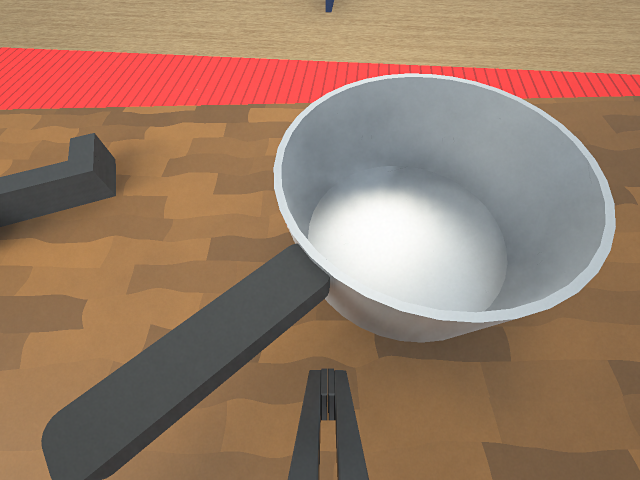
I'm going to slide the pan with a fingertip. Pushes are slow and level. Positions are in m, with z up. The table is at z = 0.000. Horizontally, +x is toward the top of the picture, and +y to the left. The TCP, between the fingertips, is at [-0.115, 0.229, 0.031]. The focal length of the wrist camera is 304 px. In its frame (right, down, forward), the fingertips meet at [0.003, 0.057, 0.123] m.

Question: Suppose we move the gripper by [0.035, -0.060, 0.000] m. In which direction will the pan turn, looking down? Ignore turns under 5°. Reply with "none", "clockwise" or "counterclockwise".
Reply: counterclockwise
